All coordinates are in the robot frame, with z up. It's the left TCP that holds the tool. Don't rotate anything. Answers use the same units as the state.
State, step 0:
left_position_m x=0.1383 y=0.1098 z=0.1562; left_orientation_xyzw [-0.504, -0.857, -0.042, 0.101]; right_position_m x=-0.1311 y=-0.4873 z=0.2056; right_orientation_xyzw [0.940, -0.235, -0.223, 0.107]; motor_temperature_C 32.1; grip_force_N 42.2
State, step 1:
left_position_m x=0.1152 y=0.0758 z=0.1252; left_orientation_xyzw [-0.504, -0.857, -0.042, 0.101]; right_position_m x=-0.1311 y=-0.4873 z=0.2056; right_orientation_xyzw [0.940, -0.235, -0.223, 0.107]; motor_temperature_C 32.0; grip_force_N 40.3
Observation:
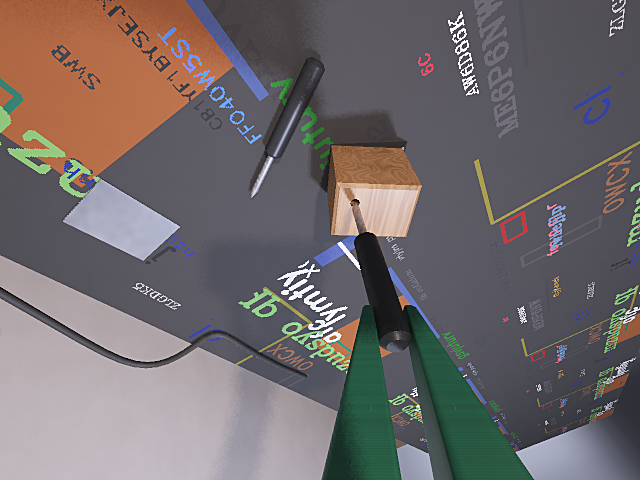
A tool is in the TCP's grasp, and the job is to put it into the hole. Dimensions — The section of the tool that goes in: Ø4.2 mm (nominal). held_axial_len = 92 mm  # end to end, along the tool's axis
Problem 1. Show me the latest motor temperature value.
32.0 C
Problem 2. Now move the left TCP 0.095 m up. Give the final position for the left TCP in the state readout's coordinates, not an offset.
x=0.1152 y=0.0758 z=0.2202
